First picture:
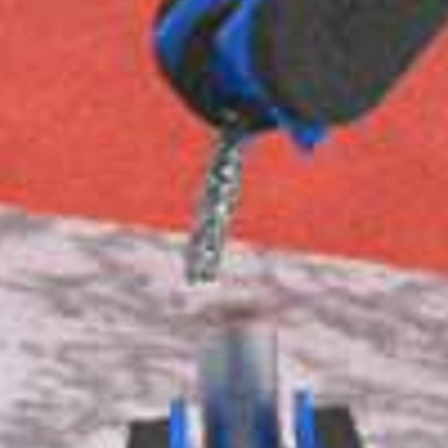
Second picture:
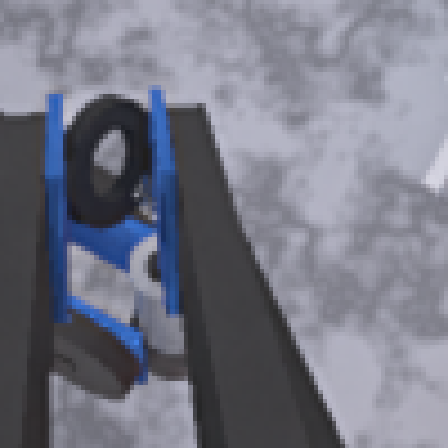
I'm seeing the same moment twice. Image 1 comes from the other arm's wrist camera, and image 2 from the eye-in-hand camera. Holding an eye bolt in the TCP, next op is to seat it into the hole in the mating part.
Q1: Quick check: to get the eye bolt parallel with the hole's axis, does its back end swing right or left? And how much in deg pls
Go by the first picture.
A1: left, 14°

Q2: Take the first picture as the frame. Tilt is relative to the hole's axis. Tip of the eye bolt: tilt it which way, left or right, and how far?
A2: 14° to the right

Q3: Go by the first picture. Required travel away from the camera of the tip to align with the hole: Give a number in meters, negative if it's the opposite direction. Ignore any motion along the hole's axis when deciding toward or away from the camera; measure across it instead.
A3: -0.006

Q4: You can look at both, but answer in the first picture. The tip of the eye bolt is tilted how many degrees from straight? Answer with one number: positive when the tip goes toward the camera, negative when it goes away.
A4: -21°

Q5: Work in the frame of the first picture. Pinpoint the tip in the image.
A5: (197, 277)

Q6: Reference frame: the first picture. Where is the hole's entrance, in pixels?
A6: (233, 313)

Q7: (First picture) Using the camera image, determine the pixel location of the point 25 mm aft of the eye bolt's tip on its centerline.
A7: (241, 90)

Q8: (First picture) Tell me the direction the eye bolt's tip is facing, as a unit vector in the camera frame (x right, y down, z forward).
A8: [-0.23, 0.75, 0.63]

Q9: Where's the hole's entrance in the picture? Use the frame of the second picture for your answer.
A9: (165, 265)

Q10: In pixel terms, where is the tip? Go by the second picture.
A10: (221, 253)

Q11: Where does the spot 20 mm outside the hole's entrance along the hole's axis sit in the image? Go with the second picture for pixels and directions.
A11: (153, 188)

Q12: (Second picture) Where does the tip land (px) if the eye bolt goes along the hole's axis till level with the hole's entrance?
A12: (222, 263)

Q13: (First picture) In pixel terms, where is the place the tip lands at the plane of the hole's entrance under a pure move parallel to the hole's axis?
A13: (199, 298)
